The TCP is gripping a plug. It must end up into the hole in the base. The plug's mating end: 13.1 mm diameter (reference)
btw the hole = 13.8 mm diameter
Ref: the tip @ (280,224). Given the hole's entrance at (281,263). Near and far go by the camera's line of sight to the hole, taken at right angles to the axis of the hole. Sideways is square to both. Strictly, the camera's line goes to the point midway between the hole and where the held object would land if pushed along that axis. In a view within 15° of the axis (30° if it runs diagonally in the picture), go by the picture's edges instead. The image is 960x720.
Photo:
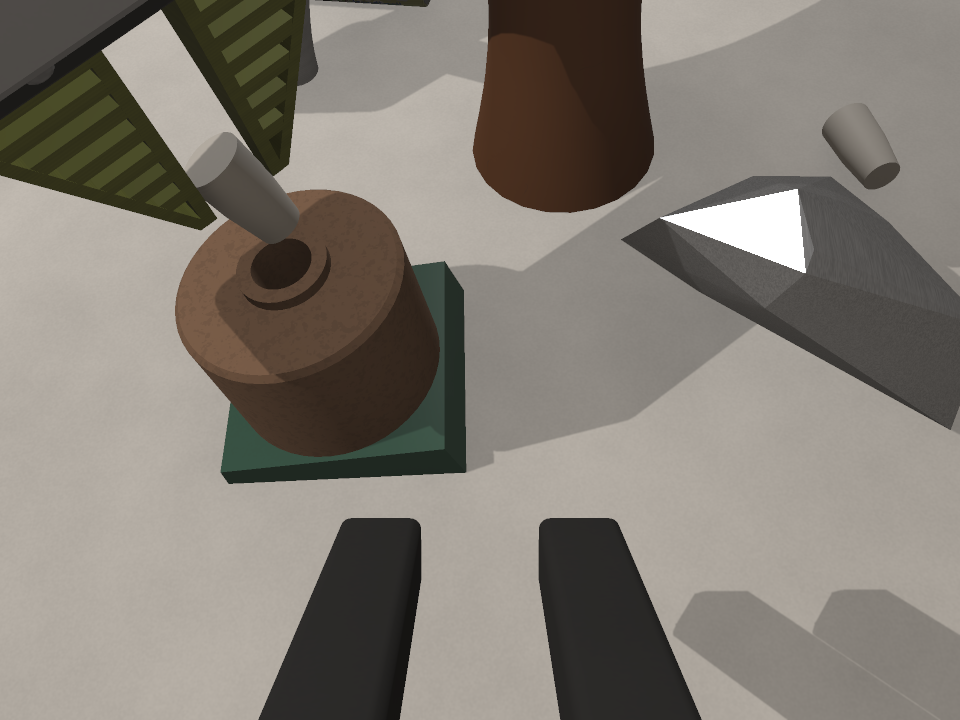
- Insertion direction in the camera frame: [0.19, 0.52, 0.83]
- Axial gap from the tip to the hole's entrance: 3 mm

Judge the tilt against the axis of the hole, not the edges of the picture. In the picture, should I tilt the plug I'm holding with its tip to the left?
Yes

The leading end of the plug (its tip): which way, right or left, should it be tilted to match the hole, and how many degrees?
Left, 15.1°

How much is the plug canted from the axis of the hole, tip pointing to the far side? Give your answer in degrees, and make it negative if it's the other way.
-9.5

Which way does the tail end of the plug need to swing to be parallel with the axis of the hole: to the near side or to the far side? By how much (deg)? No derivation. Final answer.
9.5° to the near side
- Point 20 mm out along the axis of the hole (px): (243,202)
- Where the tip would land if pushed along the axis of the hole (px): (285,233)

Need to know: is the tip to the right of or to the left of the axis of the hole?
Right

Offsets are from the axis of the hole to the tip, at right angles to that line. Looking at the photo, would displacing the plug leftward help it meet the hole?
Yes

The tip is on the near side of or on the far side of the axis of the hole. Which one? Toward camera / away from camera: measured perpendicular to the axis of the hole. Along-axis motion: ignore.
Far side

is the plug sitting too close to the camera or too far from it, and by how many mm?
too far from the camera, 7 mm
